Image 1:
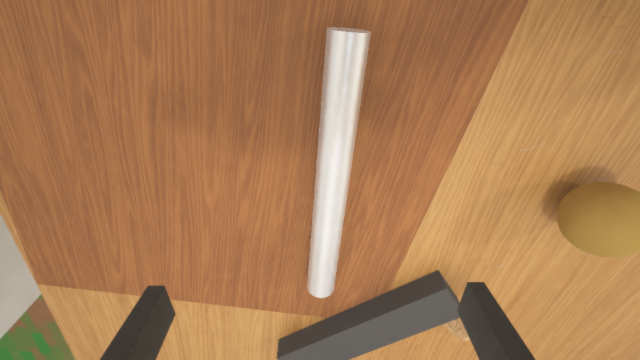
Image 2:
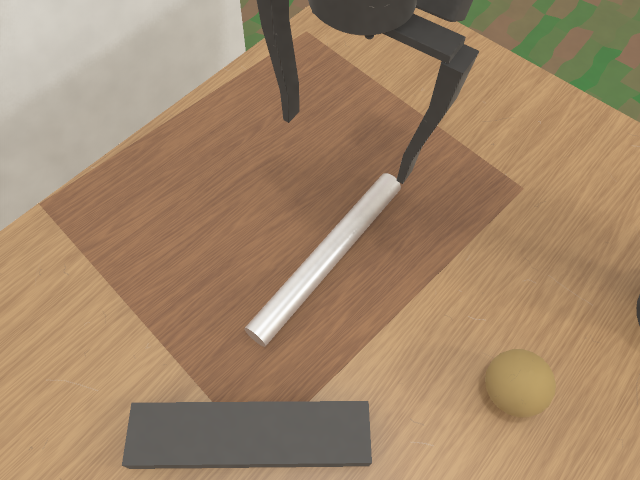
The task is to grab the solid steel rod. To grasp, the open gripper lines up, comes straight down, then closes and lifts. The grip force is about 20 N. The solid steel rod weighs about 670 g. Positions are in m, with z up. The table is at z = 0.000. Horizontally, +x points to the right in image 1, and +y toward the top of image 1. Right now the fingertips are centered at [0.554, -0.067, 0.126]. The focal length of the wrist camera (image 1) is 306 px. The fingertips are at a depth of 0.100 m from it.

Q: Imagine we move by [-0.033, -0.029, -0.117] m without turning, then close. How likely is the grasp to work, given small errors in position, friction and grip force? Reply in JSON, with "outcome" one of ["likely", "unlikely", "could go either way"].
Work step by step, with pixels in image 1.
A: Open fingertips: [200, 184] and [336, 183]
Their height above the table: 0.009 m
Way in: a finger hits the solid steel rod at [338, 185].
Answer: {"outcome": "unlikely"}

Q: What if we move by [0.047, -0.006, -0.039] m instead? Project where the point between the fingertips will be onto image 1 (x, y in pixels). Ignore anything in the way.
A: [421, 232]

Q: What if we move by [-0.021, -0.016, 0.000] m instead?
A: [258, 329]

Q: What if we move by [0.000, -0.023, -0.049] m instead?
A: [316, 244]

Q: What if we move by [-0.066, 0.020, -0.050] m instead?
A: [161, 171]

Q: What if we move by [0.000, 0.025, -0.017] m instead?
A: [316, 205]

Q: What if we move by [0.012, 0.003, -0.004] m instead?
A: [353, 282]

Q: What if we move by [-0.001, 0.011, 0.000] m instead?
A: [313, 276]

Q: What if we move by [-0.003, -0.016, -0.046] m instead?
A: [310, 238]
